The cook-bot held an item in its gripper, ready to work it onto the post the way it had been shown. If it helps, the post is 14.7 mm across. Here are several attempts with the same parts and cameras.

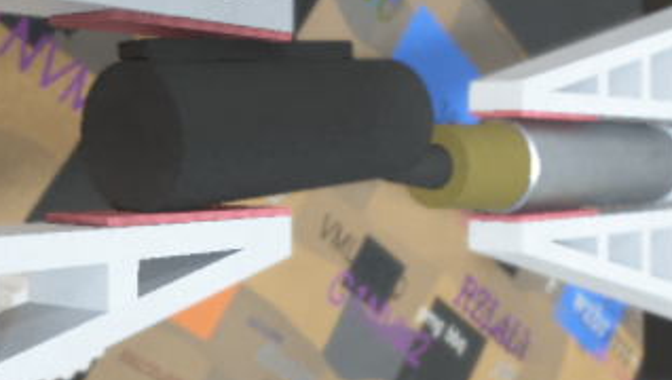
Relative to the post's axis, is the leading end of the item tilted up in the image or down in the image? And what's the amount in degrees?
up, 5°
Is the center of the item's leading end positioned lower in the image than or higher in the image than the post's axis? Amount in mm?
higher, 7.3 mm
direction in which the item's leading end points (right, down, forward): [0.50, -0.06, 0.86]

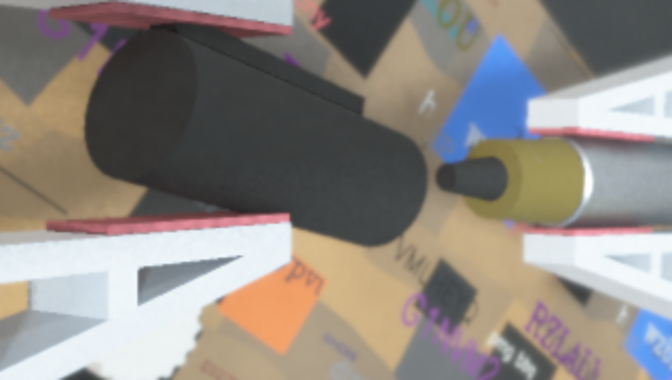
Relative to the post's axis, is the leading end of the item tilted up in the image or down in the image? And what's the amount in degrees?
down, 12°
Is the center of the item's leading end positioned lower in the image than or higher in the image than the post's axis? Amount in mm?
lower, 2.0 mm
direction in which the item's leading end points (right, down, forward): [0.46, 0.26, 0.85]

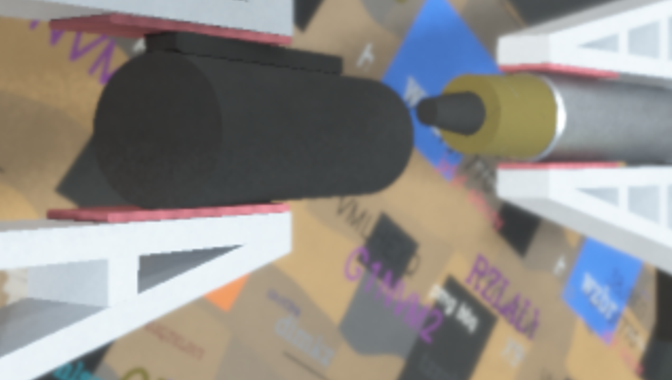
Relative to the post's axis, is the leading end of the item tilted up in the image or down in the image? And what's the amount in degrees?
0°
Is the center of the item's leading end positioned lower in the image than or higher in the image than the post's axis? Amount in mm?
lower, 4.3 mm
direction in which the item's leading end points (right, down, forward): [0.33, 0.02, 0.94]

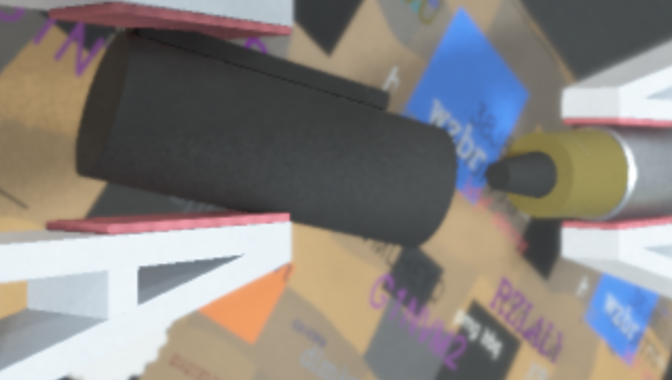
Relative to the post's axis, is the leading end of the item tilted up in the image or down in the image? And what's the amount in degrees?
down, 15°
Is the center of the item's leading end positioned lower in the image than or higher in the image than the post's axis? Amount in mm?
lower, 1.3 mm
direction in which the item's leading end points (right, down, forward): [0.78, 0.25, 0.58]
